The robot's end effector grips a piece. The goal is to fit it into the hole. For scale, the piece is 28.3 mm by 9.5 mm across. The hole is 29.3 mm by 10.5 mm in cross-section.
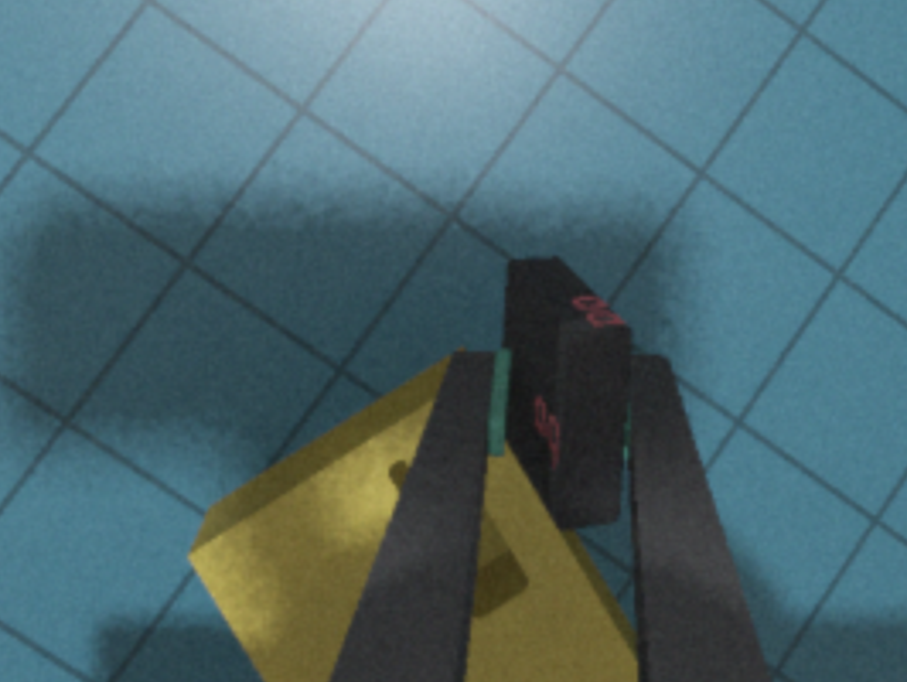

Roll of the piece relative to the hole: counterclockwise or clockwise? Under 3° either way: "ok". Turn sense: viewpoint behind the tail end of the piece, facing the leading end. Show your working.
Across its leading end, its midline runs from (505, 342) to (550, 338)
Matched to the hole, that would run from (508, 354) to (547, 326)
So it's rolled about 33° clockwise
Answer: clockwise
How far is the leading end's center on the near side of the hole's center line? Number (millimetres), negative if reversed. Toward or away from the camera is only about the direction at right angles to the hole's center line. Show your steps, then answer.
Leading end at (528, 340), hole at (458, 528)
Gap along the axis ≈ 2.6 mm
Pushed straight in, it lands at (526, 335)
Its miss has a component of 175.8 px to the near side
Scale that way ≈ 6.16 px/mm
Offset = 175.8 / 6.16 = 28.5 mm
Answer: 28.5
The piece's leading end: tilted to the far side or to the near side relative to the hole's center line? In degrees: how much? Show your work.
Leading end at (528, 340)
30 mm back along its center line: (596, 431)
If it were straight, that would be at (547, 407)
The difference has a component of 35.5 px to the far side
At about 7.41 px/mm, that's 35.5 / 7.41 = 4.8 mm
Its tail end leans asin(4.8 / 30) = 9° that way, so its leading end points to the near side
Answer: near side, 9°
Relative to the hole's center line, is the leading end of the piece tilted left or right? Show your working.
Leading end at (528, 340)
30 mm back along its center line: (596, 431)
If it were straight, that would be at (547, 407)
The difference has a component of 46.1 px right
At about 7.38 px/mm, that's 46.1 / 7.38 = 6.2 mm
Its tail end leans asin(6.2 / 30) = 12° that way, so its leading end points left
Answer: left
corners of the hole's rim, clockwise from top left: (384, 469), (441, 433), (532, 585), (476, 622)
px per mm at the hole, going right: 6.3
